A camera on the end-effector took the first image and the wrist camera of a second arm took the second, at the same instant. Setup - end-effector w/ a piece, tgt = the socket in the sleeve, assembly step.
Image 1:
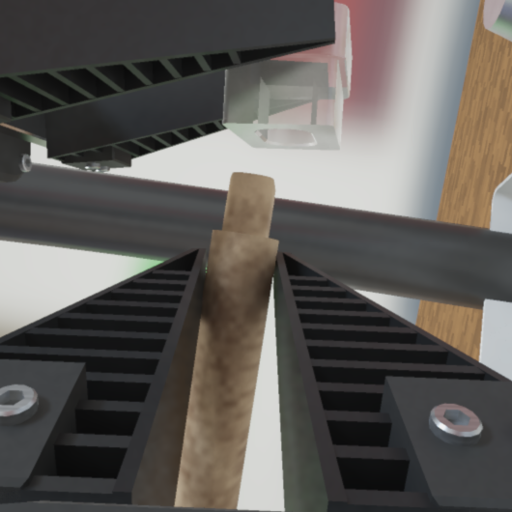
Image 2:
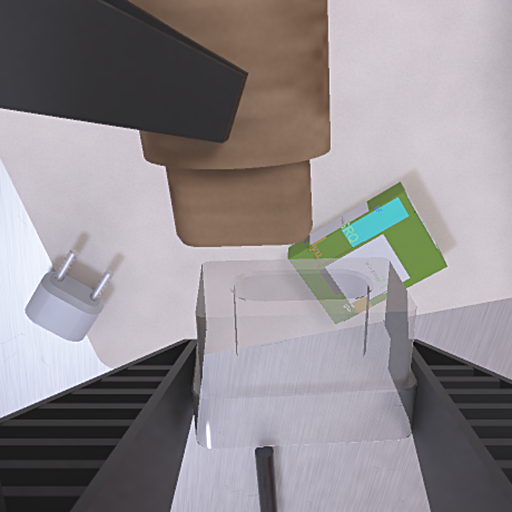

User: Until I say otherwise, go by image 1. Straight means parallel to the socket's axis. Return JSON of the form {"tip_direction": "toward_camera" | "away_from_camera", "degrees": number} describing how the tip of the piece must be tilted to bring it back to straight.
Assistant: {"tip_direction": "toward_camera", "degrees": 3}

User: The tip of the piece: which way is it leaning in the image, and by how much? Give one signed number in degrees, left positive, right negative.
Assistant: -5°

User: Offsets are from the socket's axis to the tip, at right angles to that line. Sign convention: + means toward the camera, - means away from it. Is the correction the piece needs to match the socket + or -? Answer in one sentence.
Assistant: The correction is -.

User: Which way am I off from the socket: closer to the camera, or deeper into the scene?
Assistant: Closer to the camera.

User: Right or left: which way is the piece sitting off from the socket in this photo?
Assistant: left

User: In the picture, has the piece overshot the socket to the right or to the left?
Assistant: It has overshot to the left.
